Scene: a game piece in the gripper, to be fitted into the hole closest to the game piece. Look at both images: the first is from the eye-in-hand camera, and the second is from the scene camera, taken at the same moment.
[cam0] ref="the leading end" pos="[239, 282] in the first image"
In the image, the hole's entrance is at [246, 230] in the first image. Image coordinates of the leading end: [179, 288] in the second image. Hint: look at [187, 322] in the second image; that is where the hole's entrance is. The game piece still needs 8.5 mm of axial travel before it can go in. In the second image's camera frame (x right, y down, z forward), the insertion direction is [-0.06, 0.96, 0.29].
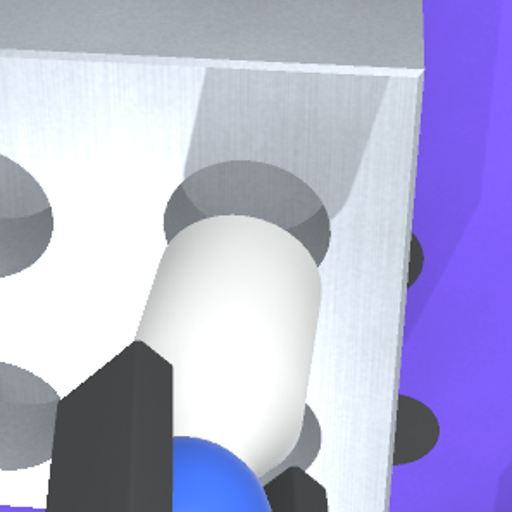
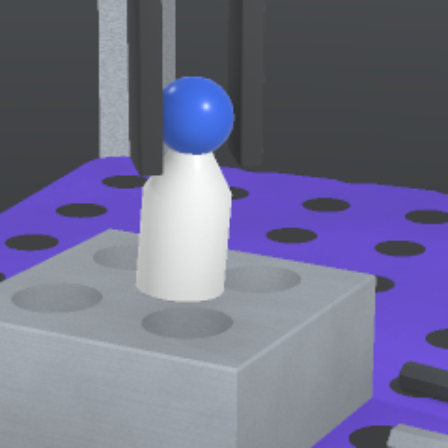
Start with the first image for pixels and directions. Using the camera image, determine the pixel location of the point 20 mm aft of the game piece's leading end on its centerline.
[216, 380]

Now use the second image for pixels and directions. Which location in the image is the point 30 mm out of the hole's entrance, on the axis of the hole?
[187, 208]

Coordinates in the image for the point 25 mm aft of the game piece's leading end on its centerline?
[187, 193]

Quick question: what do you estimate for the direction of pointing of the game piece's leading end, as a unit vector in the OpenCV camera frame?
[-0.13, 0.96, 0.27]

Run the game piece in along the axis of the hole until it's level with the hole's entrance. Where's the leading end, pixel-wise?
[179, 320]

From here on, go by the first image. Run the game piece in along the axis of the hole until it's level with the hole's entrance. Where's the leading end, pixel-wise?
[245, 243]

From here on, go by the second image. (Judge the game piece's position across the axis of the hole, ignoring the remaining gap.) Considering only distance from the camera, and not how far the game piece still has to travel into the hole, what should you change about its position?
Move it closer to the camera

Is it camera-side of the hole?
No.

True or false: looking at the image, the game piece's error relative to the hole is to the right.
False

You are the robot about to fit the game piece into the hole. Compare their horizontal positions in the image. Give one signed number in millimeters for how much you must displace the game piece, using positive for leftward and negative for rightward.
-2 mm

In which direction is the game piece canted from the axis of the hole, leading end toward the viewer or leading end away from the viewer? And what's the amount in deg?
1° toward

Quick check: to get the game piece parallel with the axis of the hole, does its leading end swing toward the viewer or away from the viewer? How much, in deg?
1° away

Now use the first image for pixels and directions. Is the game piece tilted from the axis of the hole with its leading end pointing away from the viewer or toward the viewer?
Away
